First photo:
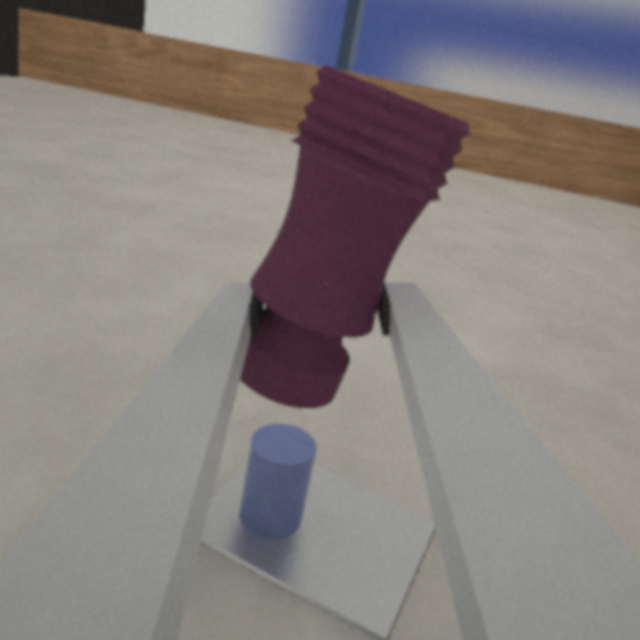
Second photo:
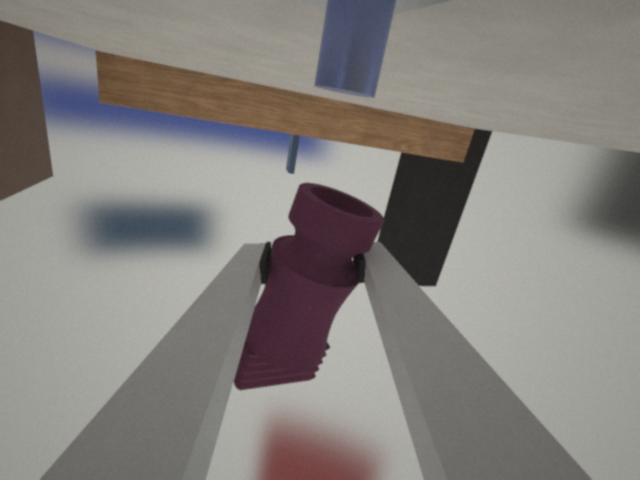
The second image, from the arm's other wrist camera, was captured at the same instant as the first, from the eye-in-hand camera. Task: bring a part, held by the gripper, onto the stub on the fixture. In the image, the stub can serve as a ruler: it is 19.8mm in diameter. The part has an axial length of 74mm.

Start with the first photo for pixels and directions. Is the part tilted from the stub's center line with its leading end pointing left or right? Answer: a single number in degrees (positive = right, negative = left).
-11
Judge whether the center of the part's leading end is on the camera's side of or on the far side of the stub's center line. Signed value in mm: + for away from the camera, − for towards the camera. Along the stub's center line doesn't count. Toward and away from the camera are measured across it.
-16
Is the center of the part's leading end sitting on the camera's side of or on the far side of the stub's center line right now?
Camera's side
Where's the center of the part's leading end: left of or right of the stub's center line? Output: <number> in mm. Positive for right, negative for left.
-4
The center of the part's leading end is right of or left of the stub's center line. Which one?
Left
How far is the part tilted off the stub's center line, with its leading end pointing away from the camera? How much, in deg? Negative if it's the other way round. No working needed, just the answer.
-1
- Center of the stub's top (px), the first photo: [284, 442]
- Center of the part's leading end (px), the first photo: [283, 374]
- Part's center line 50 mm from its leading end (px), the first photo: [356, 194]
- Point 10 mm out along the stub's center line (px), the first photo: [289, 414]
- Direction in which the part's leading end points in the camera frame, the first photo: [-0.36, 0.88, 0.32]
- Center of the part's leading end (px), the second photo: [342, 201]
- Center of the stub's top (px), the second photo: [344, 91]
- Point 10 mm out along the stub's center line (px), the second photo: [338, 124]
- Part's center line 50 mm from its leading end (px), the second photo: [290, 323]
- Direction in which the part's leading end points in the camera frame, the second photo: [0.36, -0.86, -0.36]
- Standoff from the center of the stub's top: 32 mm
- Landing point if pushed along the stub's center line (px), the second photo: [365, 92]
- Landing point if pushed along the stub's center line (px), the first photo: [265, 474]
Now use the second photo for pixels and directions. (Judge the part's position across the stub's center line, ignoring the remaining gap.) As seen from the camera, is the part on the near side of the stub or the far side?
near
